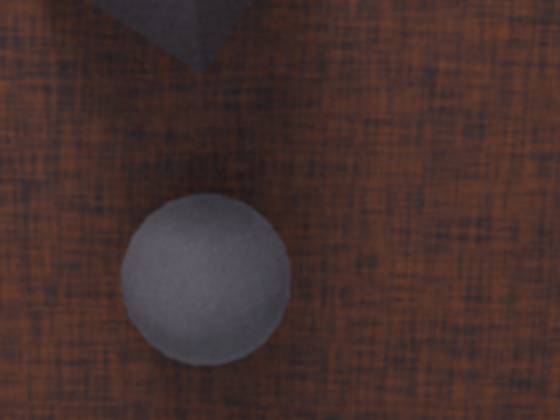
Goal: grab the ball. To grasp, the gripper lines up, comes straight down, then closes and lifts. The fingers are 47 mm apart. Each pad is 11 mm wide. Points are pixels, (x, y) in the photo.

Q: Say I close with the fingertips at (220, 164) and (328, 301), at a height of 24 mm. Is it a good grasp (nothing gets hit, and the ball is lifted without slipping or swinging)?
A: No
